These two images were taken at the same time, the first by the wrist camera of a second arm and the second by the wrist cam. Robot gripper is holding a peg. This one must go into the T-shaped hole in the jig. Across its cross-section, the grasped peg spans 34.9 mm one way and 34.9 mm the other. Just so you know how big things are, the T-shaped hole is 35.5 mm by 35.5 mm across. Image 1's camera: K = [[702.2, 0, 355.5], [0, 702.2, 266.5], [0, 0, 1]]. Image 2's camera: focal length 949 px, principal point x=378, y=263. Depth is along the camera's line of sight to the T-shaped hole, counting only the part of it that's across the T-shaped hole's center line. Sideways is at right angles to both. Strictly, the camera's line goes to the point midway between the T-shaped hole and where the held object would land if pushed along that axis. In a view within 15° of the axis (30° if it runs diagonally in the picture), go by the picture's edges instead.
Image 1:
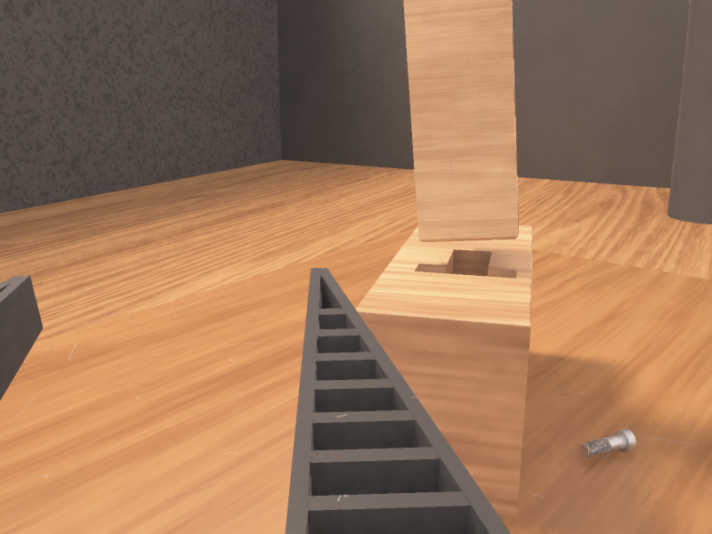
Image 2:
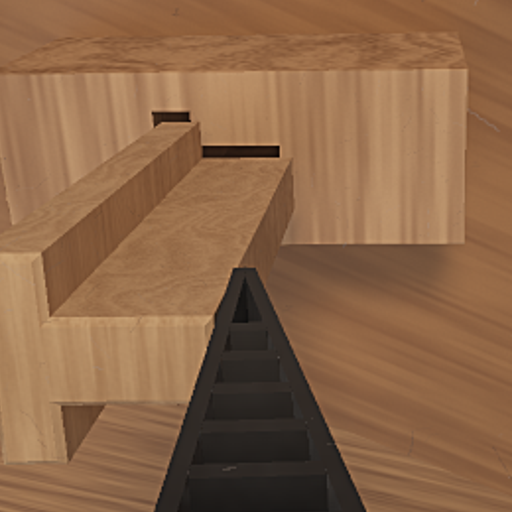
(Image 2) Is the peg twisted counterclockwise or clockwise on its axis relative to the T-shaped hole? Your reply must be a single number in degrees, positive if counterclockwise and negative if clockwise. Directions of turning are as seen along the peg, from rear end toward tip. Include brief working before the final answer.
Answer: Across its tip, its midline runs from x=172, y=183 to x=289, y=182
Matched to the T-shaped hole, that would run from x=172, y=183 to x=289, y=182
So it's rolled about 0°
=> 0
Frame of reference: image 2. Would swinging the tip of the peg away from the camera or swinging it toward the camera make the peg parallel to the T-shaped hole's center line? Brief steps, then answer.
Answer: Tip at x=231, y=183
50 mm back along its center line: x=196, y=230
If it were straight, that would be at x=193, y=250
The difference has a component of 17.8 px toward the camera
At about 3.98 px/mm, that's 17.8 / 3.98 = 4.5 mm
Its rear end leans asin(4.5 / 50) = 5° that way, so its tip points away from the camera
=> Toward
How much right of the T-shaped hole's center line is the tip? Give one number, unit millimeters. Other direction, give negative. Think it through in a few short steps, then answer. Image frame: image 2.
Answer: Tip at x=231, y=183, T-shaped hole at x=219, y=171
Gap along the axis ≈ 10.4 mm
Pushed straight in, it lands at x=237, y=172
Its miss has a component of 15.7 px right
Scale that way ≈ 3.53 px/mm
Offset = 15.7 / 3.53 = 4.4 mm
=> +4.4
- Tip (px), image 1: x=472, y=231
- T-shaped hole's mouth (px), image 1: x=468, y=261
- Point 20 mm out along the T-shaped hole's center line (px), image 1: x=471, y=209
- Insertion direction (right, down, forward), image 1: [0.00, 0.96, 0.27]
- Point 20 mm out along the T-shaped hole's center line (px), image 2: x=205, y=193
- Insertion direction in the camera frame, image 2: [0.03, -0.39, 0.92]
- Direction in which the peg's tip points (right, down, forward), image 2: [0.01, -0.30, 0.95]
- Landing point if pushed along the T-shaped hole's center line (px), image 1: x=470, y=258
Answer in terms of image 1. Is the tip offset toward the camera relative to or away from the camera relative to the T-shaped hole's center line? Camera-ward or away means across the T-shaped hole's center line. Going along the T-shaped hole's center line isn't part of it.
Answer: Away
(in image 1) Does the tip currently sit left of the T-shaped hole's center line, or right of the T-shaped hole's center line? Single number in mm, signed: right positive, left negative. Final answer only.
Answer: +0.7
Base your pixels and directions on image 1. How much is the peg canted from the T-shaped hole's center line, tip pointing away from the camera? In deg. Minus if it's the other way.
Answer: -2
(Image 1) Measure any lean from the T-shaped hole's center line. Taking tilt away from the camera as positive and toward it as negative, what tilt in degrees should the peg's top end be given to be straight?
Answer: -2°
